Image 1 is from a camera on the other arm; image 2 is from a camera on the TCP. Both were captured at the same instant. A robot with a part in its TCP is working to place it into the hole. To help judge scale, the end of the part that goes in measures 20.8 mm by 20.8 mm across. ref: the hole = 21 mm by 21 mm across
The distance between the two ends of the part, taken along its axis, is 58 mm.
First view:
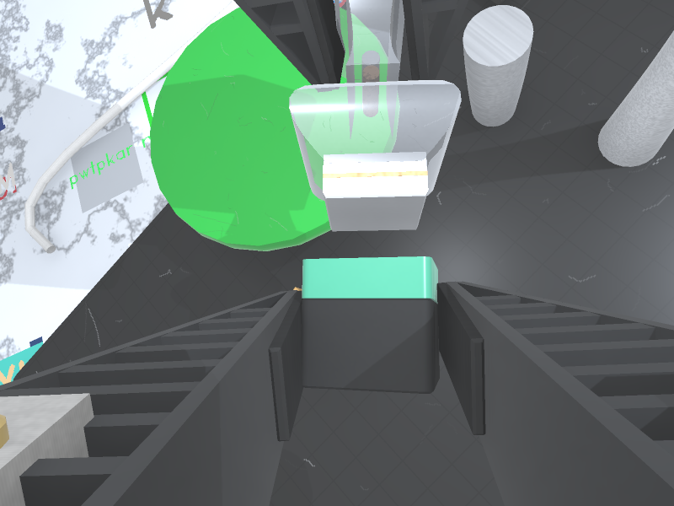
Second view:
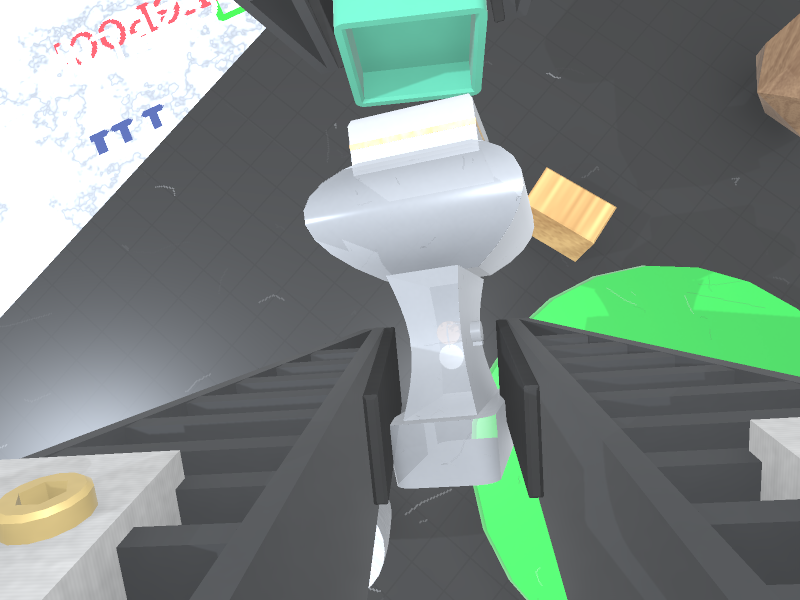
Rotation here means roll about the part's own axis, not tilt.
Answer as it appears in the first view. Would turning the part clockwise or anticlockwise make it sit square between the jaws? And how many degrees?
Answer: 11° anticlockwise
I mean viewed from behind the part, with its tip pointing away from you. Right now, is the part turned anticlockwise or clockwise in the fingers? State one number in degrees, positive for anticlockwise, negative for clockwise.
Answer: +11
